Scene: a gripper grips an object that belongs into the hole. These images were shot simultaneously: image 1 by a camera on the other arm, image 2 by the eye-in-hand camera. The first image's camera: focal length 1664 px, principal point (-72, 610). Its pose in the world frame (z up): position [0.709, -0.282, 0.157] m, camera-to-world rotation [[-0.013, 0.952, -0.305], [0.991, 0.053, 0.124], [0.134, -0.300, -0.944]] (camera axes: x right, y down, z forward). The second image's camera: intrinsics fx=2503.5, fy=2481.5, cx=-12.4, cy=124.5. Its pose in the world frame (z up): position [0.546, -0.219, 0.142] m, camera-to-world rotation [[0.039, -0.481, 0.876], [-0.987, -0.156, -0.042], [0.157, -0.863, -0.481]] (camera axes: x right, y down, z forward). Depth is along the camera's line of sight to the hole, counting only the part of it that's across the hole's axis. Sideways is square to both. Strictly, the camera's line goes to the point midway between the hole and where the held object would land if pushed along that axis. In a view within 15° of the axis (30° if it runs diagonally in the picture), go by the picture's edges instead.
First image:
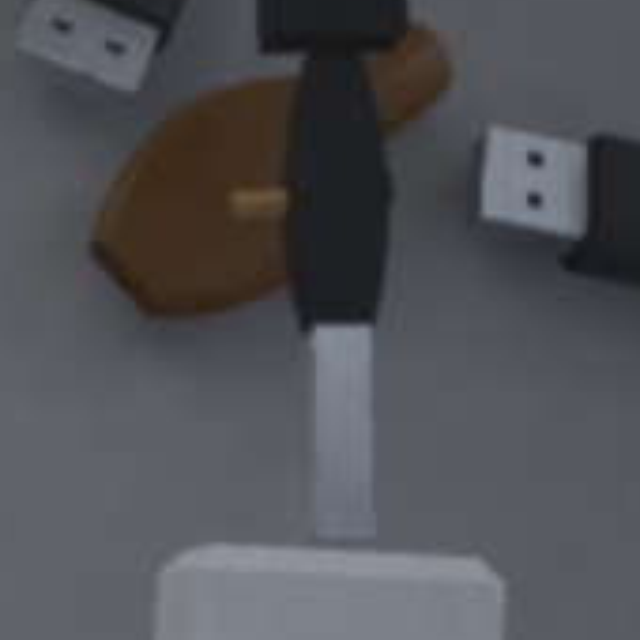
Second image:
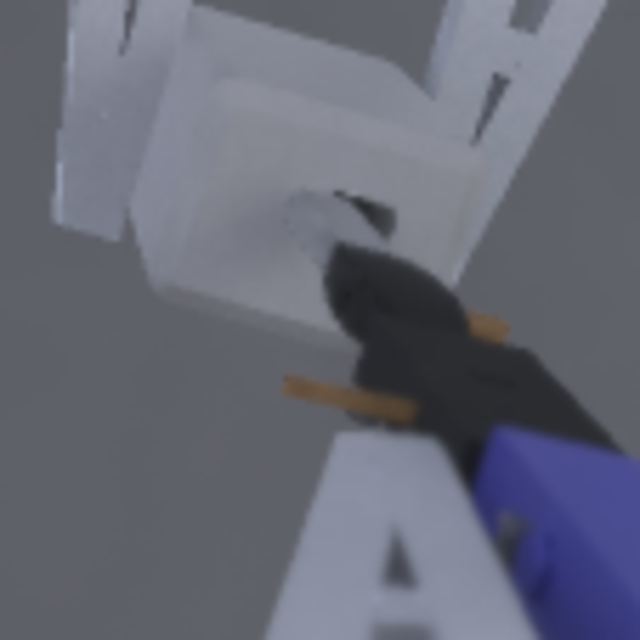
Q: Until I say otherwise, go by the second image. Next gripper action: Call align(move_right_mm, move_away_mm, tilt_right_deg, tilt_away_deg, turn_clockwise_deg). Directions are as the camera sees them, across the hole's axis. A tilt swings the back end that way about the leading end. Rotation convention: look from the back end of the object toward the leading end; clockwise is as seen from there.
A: align(1.7, 2.1, -3, -3, 2)
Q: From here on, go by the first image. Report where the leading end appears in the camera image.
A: (341, 539)
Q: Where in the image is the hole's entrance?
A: (294, 552)
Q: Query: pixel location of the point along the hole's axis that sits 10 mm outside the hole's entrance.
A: (302, 383)
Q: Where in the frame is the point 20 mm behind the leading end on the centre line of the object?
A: (334, 200)
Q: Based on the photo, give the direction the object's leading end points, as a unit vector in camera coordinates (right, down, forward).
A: [0.02, 1.00, -0.01]
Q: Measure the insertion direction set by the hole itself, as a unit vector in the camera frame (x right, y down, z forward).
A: [-0.05, 1.00, -0.01]
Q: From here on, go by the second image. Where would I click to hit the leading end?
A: (317, 210)
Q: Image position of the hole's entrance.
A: (356, 221)
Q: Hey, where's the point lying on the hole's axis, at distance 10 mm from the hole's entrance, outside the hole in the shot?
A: (384, 264)
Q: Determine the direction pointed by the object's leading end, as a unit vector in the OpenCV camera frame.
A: [-0.08, -0.22, 0.97]
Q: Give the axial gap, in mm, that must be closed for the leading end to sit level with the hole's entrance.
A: 1 mm
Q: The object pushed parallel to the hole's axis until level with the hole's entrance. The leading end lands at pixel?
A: (315, 207)
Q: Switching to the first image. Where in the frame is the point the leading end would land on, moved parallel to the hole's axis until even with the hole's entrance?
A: (340, 555)
